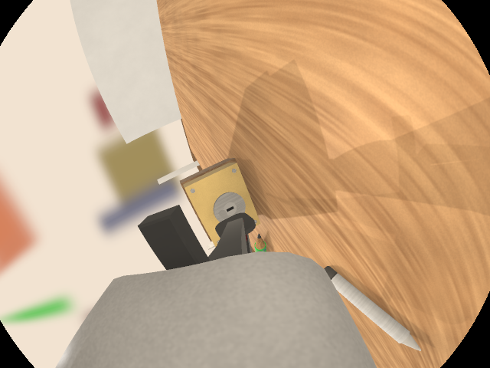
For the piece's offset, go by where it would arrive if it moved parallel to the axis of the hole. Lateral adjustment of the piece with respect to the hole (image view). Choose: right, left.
Right

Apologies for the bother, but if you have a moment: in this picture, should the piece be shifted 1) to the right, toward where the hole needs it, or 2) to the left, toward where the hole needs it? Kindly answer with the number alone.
1

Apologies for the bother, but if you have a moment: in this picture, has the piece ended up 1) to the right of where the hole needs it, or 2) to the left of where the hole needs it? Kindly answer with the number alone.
2
